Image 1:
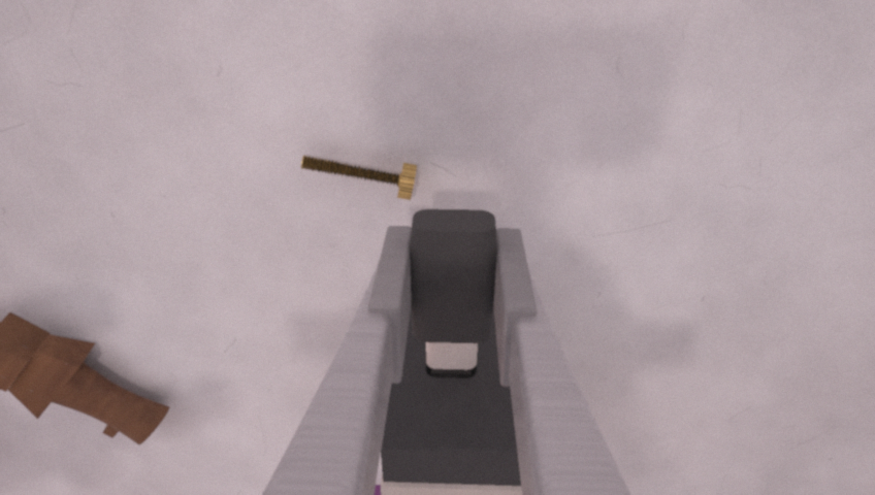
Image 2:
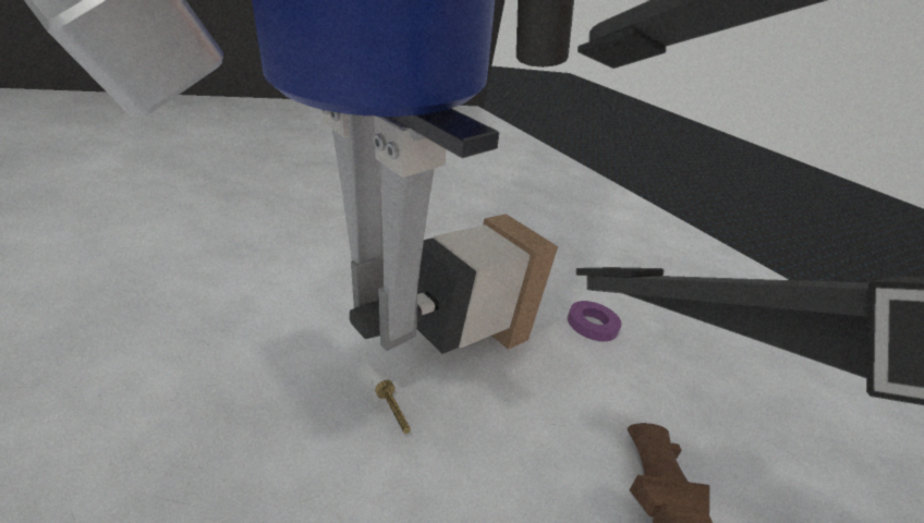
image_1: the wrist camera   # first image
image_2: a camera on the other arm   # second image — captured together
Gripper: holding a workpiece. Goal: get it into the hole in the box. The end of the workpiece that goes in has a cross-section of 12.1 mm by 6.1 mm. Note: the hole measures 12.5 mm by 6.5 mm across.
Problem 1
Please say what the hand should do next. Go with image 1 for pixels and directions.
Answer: It's lined up and straight, so guide it straight in.
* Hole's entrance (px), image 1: (451, 368)
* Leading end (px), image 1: (451, 360)
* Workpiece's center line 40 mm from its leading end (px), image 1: (453, 222)
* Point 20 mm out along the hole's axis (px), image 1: (452, 306)
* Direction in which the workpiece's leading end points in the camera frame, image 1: [0.00, 0.82, 0.57]
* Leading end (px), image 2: (427, 302)
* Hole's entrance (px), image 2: (431, 300)
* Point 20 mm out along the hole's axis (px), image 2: (399, 311)
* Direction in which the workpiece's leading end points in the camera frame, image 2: [0.75, -0.20, 0.63]
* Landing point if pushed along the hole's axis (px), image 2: (431, 300)
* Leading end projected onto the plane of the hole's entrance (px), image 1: (451, 369)
